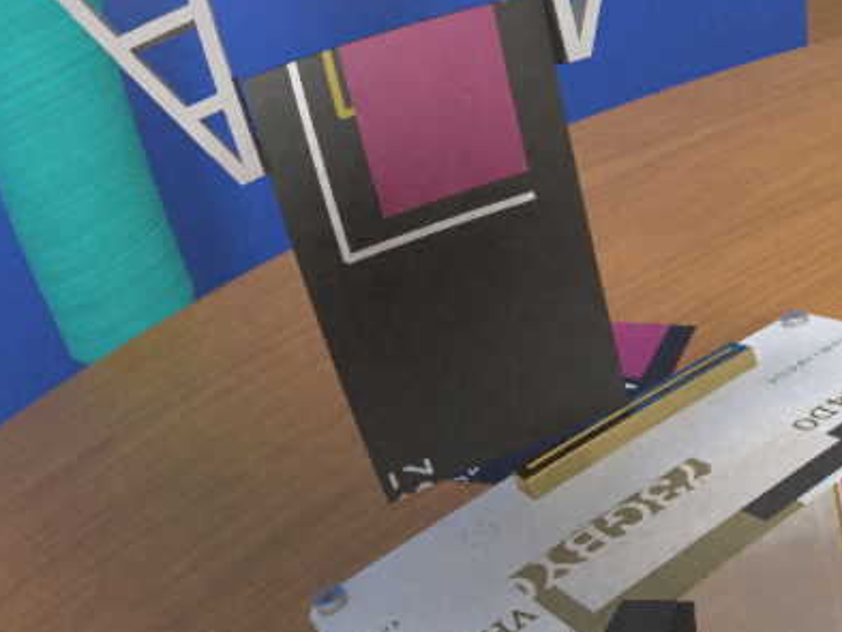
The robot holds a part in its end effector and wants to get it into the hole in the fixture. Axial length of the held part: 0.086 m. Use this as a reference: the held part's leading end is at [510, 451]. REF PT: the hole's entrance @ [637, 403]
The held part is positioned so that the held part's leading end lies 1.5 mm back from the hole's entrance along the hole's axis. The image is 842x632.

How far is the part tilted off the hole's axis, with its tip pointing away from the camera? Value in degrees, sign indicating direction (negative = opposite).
2
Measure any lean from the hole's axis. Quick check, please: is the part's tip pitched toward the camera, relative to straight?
No
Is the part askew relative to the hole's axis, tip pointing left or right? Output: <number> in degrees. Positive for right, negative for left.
-3
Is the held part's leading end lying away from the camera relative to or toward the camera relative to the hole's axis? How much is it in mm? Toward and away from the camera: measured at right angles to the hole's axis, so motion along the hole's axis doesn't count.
Toward, 5 mm
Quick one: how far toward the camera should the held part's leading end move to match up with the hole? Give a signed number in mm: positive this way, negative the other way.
-5
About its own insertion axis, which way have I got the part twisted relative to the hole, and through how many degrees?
Clockwise, through 14 degrees.
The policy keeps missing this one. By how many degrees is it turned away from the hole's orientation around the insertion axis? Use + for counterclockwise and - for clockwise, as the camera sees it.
-14°
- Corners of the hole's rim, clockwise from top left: [532, 464], [727, 349], [732, 350], [536, 466]
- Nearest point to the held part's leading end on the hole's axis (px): [635, 397]
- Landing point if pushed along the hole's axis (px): [512, 458]
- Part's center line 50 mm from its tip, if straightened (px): [426, 222]
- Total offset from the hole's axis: 29 mm
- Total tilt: 4°
